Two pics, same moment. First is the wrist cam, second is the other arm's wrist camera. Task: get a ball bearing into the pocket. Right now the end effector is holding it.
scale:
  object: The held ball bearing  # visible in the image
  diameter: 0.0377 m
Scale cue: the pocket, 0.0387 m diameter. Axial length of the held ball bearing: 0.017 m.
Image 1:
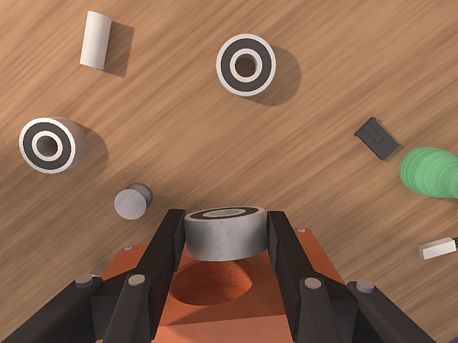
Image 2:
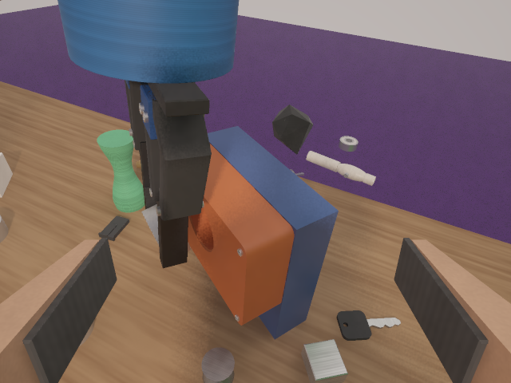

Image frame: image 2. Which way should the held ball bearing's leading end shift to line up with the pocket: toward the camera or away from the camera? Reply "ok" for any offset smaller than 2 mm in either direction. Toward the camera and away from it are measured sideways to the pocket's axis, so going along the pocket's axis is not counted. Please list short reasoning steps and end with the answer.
Image 2: leading end at (177, 225), pocket at (199, 223)
Image 1: leading end at (227, 248), pocket at (212, 277)
Let g be the gap along the axis, d the offset away from image 2's camera, and s the offset downward in image 2
s ≈ -3.8 mm
In image 2 it looks 13.8 mm out along the axis: 0.96 g + 0.28 d = 13.8
In image 1 it looks 8.9 mm across the axis (right is positive): 0.78 d - 0.63 s = 8.9
Solving: g = 11.9 mm, d = 8.3 mm
=> Toward

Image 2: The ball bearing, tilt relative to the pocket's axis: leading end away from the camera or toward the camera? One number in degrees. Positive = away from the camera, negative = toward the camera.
-9

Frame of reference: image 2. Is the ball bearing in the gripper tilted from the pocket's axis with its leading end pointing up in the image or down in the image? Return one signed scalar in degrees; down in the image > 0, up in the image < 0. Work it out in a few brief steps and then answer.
Leading end at (177, 225)
10 mm back along its center line: (164, 232)
If it were straight, that would be at (163, 230)
The difference has a component of 1.8 px down in the image
At about 1.51 px/mm, that's 1.8 / 1.51 = 1.2 mm
Its tail end leans asin(1.2 / 10) = 7° that way, so its leading end points up in the image
=> -7

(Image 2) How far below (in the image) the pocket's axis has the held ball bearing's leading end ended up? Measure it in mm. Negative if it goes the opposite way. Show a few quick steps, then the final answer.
Leading end at (177, 225), pocket at (199, 223)
Gap along the axis ≈ 12.0 mm
Pushed straight in, it lands at (194, 219)
Its miss has a component of 5.6 px up in the image
Scale that way ≈ 1.47 px/mm
Offset = 5.6 / 1.47 = 3.8 mm
=> -3.8
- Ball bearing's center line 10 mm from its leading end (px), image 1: (225, 226)
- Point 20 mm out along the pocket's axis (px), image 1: (206, 237)
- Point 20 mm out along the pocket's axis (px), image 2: (170, 234)
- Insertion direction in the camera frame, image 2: [0.84, -0.30, 0.45]
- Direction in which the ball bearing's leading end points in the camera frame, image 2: [0.84, -0.44, 0.31]
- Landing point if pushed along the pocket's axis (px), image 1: (230, 271)
